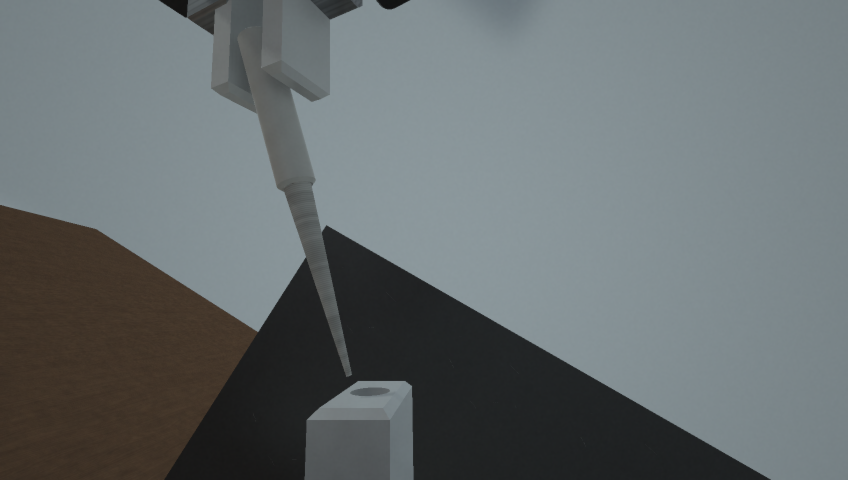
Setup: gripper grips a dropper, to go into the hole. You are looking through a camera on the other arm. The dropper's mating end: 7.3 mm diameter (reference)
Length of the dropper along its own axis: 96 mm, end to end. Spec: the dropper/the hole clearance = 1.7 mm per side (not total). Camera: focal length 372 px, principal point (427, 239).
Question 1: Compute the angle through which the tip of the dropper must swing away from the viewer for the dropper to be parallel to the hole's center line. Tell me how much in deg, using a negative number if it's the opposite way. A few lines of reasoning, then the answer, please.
If it were straight, the dropper would be seen about 81° from end-on
It's seen about 80° from end-on
Its tail end leans 81 - 80 = 1° toward the viewer, so its tip points away from the viewer
Final answer: -1
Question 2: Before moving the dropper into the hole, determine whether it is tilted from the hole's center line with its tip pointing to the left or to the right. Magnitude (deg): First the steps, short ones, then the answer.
Tip at (349, 375)
50 mm back along its center line: (298, 190)
If it were straight, that would be at (351, 187)
The difference has a component of 52.7 px to the left
At about 3.78 px/mm, that's 52.7 / 3.78 = 13.9 mm
Its tail end leans asin(13.9 / 50) = 16° that way, so its tip points to the right
Final answer: right, 16°
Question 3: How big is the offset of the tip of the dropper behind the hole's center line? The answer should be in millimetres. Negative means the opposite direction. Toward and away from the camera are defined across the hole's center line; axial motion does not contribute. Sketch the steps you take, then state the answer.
Tip at (349, 375), hole at (370, 391)
Gap along the axis ≈ 5.5 mm
Pushed straight in, it lands at (348, 398)
Its miss has a component of 5.6 px toward the viewer
Scale that way ≈ 0.83 px/mm
Offset = 5.6 / 0.83 = 6.7 mm
Final answer: -6.7
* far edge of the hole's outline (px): (369, 387)
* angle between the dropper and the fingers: 15°
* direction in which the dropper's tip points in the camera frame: [0.29, 0.95, -0.10]
